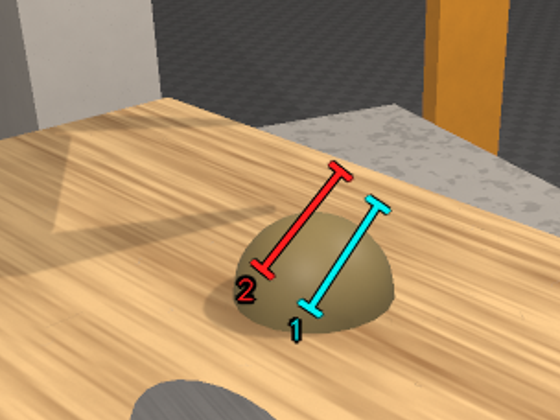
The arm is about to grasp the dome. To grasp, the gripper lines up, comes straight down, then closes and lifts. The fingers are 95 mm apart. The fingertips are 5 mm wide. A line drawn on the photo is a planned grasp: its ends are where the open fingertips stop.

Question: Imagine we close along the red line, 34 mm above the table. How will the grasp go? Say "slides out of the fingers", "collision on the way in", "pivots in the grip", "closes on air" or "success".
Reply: closes on air
